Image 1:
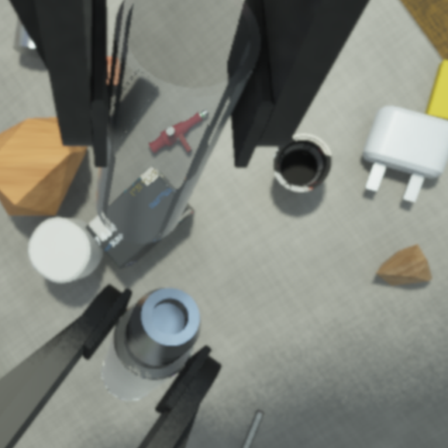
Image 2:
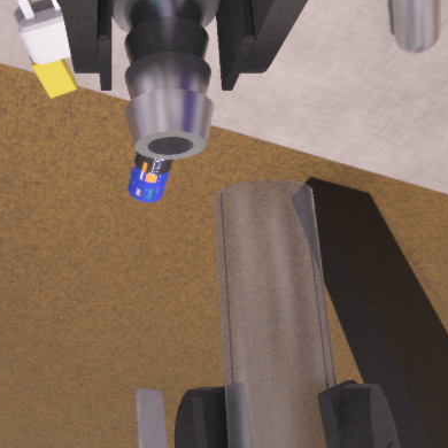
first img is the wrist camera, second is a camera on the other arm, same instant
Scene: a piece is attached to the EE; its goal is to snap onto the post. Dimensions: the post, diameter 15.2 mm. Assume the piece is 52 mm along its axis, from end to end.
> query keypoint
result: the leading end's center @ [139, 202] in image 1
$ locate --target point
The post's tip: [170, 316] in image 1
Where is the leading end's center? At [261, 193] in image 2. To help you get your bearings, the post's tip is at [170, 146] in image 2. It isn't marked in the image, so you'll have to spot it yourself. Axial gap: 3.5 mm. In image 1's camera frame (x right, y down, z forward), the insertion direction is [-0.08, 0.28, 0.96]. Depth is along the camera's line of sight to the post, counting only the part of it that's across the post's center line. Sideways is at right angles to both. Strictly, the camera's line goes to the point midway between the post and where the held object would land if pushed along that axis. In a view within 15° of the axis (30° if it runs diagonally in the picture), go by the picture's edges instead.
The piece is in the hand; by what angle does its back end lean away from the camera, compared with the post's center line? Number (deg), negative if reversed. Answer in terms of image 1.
+1
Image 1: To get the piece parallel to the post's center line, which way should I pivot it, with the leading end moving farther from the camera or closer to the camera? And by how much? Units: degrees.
1° farther
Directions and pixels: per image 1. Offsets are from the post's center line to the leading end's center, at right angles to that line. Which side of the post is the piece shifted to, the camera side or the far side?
The far side, 19 mm.
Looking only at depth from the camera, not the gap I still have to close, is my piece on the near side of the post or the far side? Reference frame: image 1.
It's on the far side.
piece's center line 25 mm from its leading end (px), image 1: [156, 143]
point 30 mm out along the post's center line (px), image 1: [199, 277]
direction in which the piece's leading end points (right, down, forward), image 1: [-0.10, 0.29, 0.95]
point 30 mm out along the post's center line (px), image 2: [177, 336]
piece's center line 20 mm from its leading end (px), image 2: [271, 300]
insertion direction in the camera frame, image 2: [0.00, -0.94, 0.35]
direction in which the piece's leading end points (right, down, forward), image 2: [0.01, -0.95, 0.32]
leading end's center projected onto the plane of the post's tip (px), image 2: [259, 176]
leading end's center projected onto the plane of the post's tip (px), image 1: [137, 209]
